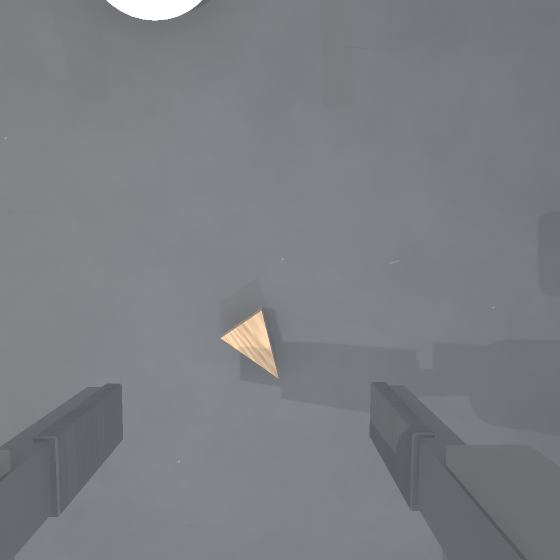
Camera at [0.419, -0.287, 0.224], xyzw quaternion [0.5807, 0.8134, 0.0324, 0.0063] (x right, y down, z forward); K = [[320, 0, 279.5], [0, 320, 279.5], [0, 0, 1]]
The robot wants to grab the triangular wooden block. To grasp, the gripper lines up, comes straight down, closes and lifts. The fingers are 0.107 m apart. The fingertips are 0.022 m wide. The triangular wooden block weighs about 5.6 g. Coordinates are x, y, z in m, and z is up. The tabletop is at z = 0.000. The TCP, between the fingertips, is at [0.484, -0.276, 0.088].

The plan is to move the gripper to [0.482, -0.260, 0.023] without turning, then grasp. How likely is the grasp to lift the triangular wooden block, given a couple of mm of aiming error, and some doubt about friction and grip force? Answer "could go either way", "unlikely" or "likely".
unlikely
